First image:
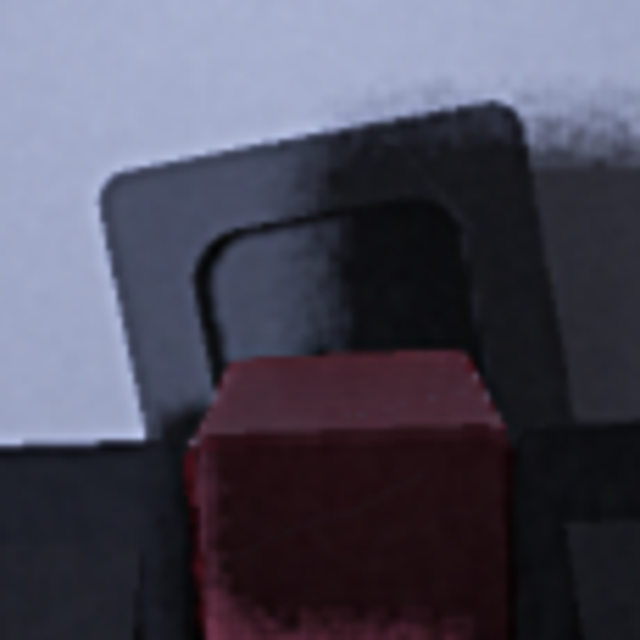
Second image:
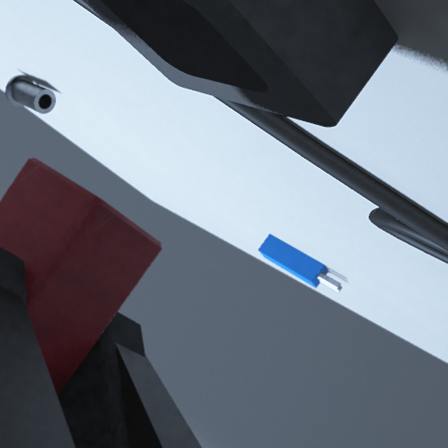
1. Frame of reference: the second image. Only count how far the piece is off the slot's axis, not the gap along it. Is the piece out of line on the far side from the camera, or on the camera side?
On the camera side, 3.8 mm.
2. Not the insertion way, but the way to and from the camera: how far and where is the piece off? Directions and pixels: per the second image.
3.8 mm too close to the camera
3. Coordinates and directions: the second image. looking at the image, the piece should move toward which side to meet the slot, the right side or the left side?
the left side
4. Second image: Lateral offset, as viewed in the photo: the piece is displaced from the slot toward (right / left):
Right
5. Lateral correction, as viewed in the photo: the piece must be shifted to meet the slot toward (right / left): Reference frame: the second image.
Left
